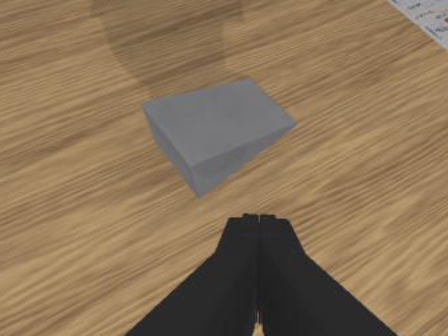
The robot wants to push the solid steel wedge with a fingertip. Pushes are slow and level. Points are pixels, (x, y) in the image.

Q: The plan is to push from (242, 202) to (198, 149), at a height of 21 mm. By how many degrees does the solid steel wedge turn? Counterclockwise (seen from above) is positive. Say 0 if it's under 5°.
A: -27
